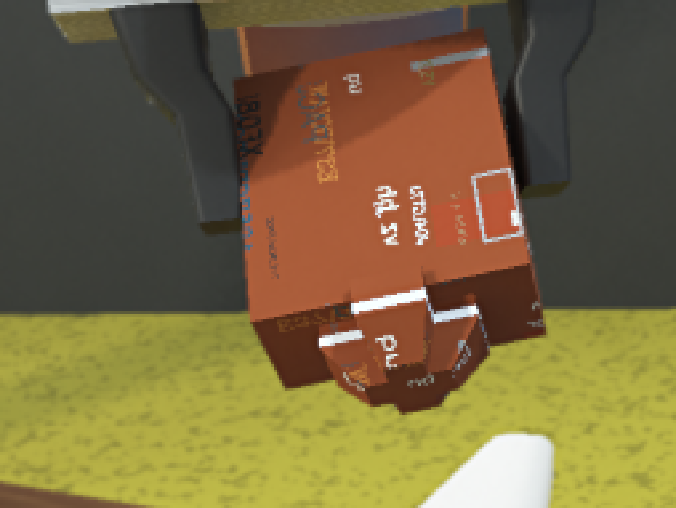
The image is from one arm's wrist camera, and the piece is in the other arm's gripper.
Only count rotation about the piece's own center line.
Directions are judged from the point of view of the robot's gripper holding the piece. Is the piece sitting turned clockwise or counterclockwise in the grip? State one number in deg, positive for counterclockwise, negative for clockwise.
-10
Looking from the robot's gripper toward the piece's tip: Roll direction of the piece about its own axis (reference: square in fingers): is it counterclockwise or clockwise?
clockwise
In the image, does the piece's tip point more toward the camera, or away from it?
toward
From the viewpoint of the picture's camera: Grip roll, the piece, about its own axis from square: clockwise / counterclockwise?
counterclockwise
